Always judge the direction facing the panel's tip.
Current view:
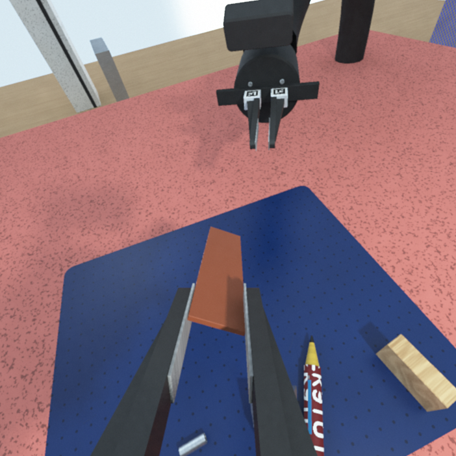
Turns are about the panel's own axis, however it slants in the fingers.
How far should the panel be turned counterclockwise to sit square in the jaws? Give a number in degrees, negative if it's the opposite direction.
-20
